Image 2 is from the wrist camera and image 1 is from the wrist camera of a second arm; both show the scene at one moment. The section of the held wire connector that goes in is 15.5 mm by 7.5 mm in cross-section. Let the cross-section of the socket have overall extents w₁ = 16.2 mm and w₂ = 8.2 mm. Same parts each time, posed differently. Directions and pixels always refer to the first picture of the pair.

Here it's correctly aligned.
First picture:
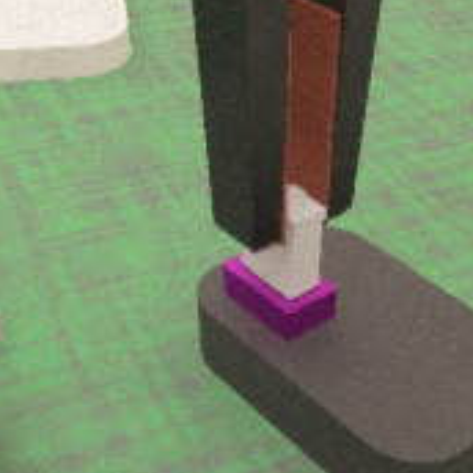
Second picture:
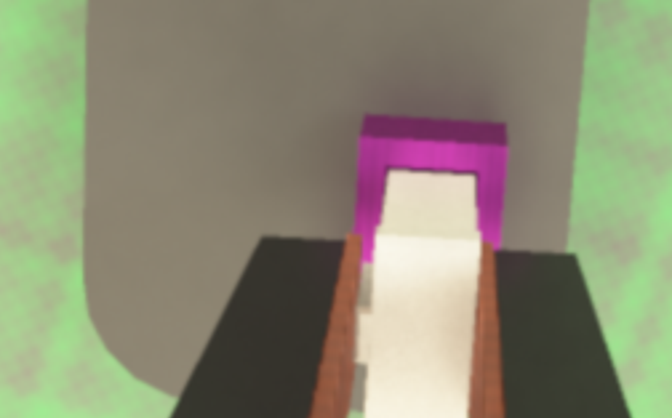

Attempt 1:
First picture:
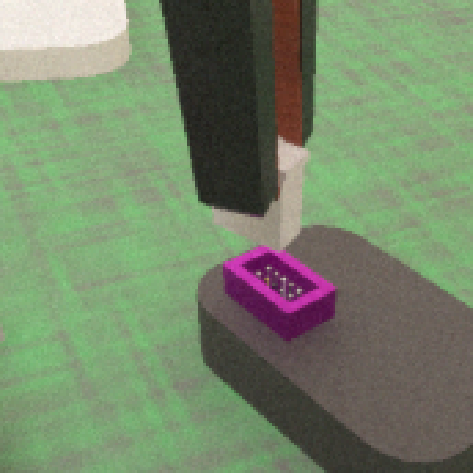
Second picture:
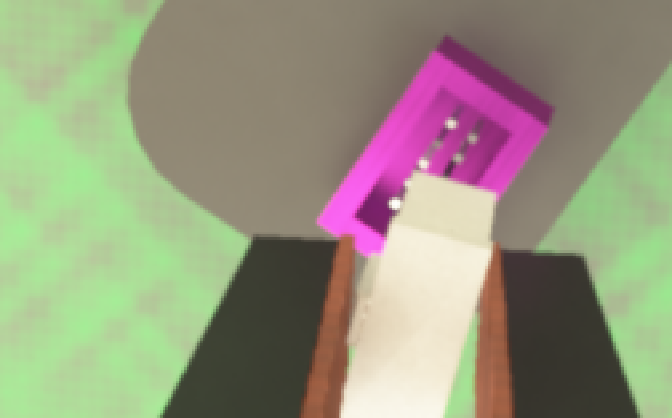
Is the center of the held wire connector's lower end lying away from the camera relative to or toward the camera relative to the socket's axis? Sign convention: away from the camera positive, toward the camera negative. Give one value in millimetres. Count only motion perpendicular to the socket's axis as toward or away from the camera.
-0.7
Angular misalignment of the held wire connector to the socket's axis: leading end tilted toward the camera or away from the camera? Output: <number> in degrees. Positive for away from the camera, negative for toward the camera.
4.8
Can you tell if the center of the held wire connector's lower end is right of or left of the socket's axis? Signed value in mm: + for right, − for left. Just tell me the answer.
-4.7
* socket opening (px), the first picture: (279, 276)
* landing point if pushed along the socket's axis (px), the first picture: (256, 277)

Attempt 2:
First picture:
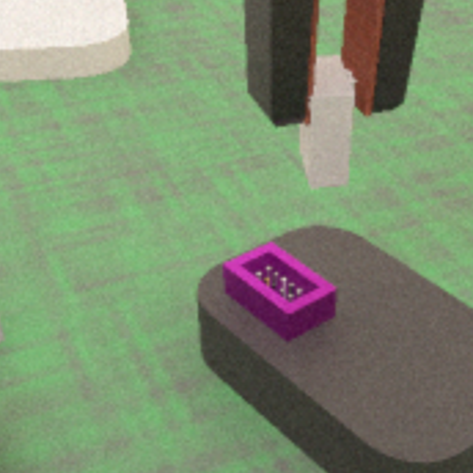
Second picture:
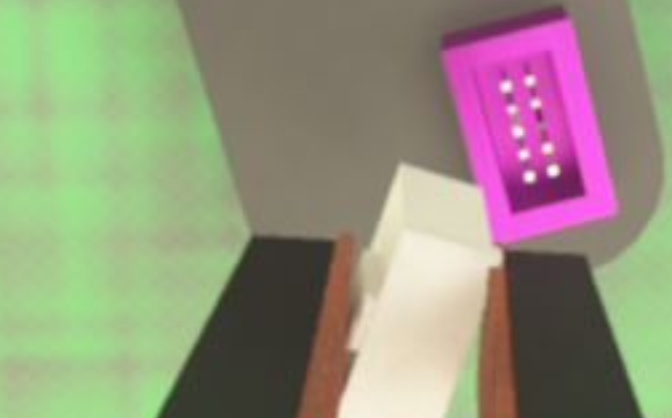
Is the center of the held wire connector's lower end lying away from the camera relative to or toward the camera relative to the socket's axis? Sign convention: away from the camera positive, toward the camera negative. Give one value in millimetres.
10.1
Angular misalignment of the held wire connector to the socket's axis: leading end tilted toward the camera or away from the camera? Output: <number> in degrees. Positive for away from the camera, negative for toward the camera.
0.5
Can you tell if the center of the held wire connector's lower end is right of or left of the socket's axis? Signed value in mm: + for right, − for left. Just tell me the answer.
7.9
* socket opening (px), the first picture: (279, 276)
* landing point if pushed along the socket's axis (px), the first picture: (317, 249)

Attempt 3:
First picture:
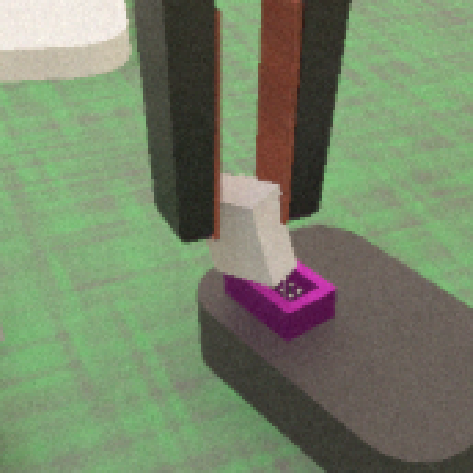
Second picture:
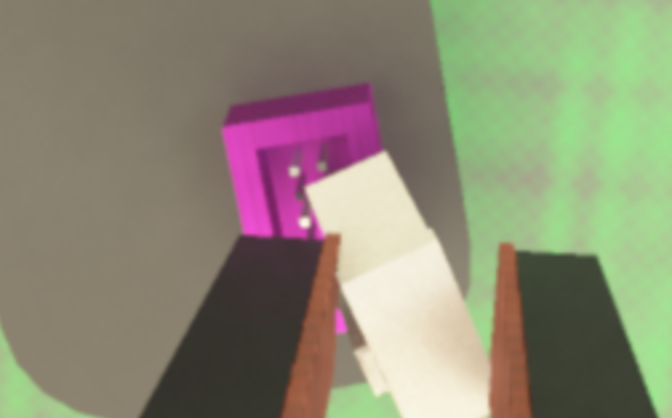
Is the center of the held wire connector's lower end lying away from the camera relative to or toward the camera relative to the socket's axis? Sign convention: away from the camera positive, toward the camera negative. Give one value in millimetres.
-2.7
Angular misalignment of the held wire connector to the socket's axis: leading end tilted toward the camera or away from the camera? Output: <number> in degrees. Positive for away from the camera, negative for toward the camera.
-0.5
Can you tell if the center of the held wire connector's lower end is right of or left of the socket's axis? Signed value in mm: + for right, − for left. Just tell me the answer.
-4.7
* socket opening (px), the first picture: (279, 276)
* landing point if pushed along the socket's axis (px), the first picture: (256, 283)

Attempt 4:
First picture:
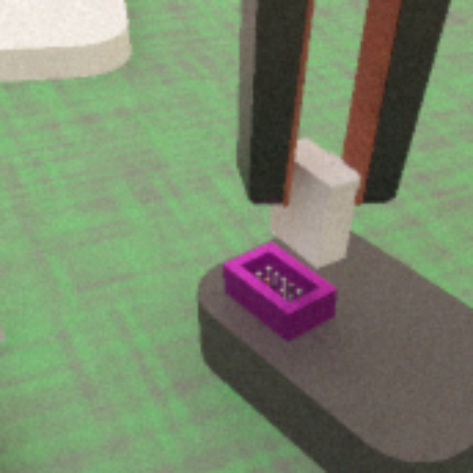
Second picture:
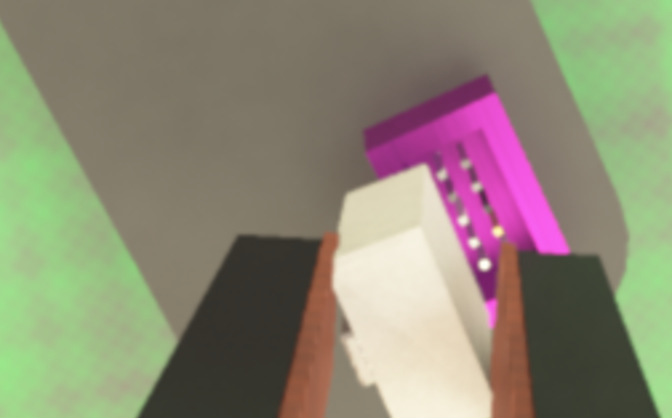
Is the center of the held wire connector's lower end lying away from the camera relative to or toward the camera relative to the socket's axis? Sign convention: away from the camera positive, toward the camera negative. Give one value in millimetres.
2.6
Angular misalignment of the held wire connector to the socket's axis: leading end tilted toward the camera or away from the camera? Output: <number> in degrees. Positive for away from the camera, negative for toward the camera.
-1.5
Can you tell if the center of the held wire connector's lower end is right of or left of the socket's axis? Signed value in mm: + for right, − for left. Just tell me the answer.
5.3
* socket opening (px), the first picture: (279, 276)
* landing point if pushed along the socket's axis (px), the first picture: (305, 269)
